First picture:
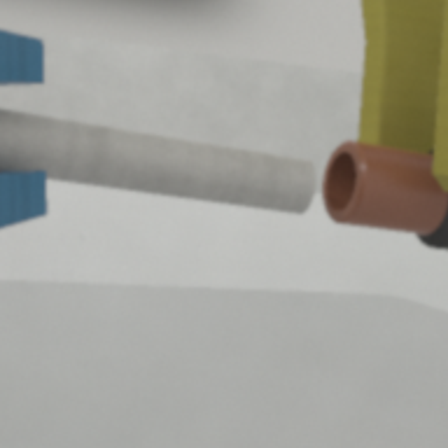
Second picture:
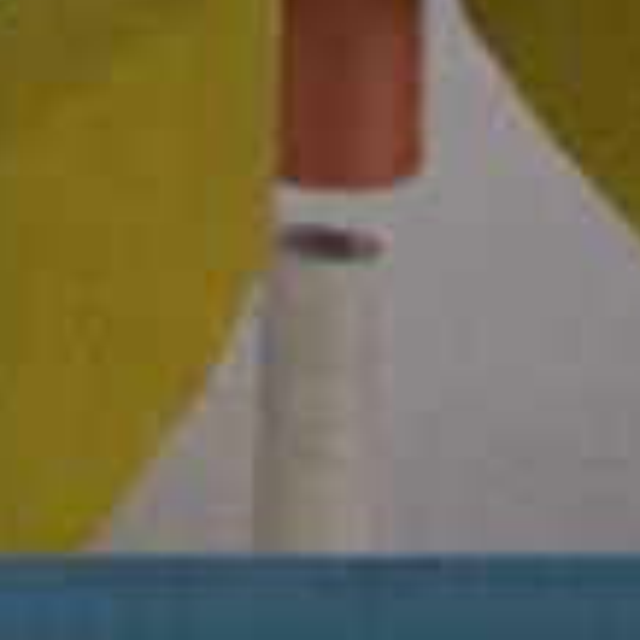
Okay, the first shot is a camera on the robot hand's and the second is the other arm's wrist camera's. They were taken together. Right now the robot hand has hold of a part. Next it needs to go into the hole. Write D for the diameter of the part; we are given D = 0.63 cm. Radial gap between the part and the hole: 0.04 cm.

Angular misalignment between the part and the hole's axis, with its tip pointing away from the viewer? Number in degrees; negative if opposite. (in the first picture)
-2
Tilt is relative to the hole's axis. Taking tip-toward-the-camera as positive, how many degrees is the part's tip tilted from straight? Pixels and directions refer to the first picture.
2 degrees
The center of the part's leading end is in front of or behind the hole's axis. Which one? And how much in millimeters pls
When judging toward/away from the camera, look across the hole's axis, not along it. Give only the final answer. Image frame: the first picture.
0.0 mm
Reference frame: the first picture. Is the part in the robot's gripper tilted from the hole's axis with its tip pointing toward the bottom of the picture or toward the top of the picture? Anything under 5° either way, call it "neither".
neither
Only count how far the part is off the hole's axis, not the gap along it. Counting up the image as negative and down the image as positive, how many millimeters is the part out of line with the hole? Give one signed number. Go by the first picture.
+1.3 mm
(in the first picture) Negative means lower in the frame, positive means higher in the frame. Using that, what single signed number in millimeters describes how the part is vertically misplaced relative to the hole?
-1.3 mm
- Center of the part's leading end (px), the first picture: [303, 187]
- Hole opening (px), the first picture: [340, 181]
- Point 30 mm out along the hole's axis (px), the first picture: [84, 141]
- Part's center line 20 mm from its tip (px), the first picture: [131, 160]
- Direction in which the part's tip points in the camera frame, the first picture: [0.87, 0.18, 0.45]
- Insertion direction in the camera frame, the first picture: [0.86, 0.18, 0.49]
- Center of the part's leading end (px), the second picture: [321, 243]
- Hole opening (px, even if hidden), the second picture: [327, 163]
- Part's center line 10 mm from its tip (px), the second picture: [313, 430]
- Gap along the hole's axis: 4.7 mm
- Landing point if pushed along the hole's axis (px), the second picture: [322, 156]
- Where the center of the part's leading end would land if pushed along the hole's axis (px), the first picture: [339, 192]
